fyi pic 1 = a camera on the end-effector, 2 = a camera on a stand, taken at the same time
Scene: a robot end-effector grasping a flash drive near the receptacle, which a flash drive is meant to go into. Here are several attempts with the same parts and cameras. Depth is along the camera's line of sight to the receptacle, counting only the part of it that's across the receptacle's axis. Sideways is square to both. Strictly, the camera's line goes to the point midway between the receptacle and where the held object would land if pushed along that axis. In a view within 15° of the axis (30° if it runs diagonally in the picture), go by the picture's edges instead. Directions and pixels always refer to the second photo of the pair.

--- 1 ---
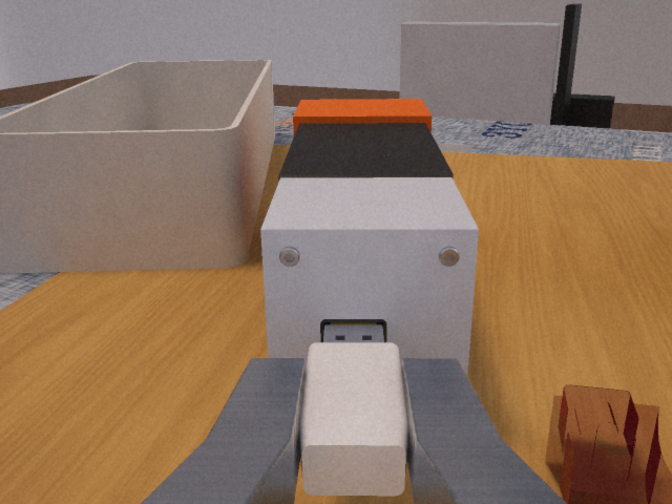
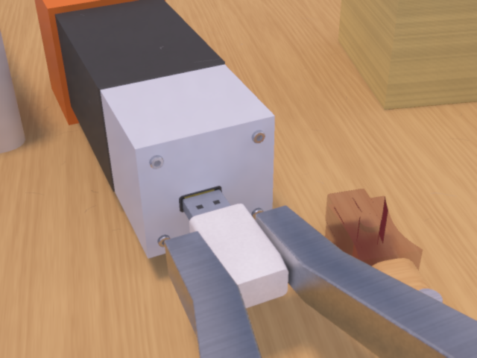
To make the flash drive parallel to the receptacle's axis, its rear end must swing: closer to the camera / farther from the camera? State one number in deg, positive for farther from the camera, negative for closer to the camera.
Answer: 0

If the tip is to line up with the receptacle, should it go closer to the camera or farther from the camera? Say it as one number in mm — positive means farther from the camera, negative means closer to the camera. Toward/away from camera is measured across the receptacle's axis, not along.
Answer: 0.0
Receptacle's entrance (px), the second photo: (200, 199)

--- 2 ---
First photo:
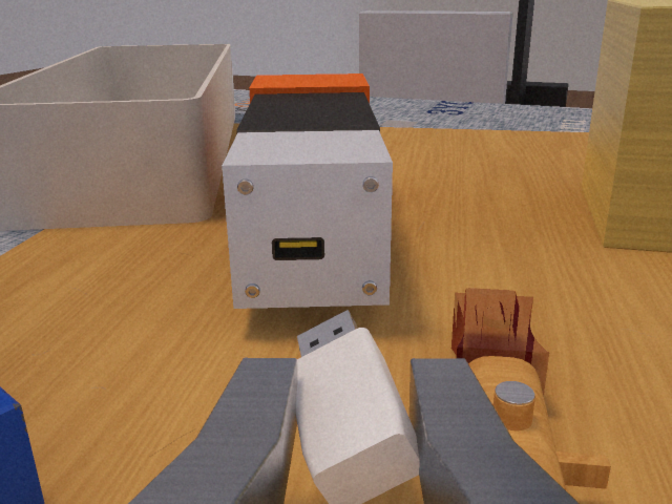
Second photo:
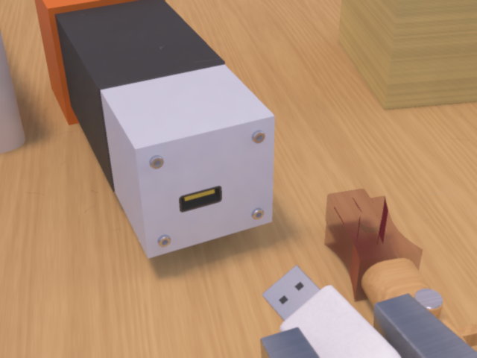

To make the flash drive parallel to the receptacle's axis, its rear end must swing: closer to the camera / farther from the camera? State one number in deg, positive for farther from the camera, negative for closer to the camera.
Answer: -5

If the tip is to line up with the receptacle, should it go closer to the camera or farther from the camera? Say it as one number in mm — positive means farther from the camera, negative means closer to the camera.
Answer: -4.3
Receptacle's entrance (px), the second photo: (200, 199)

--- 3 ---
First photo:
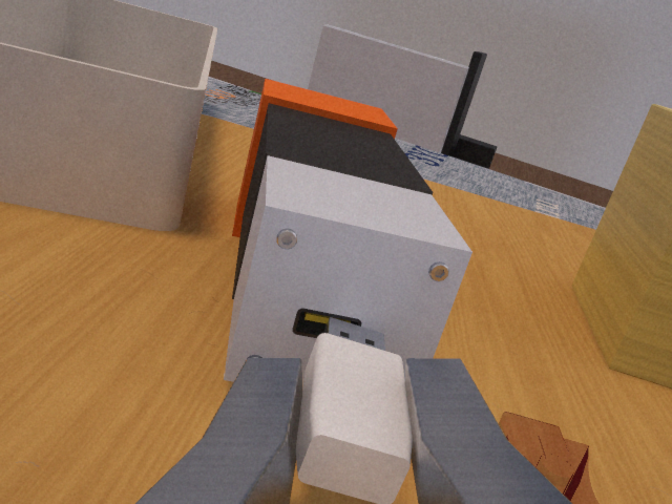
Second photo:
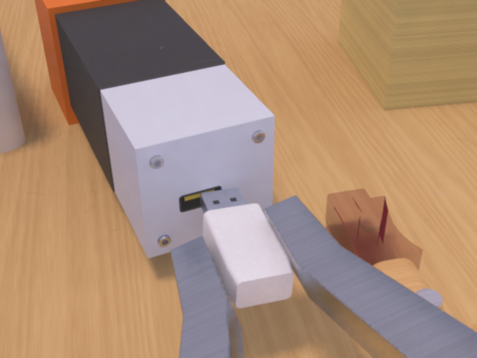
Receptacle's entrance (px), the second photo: (200, 199)
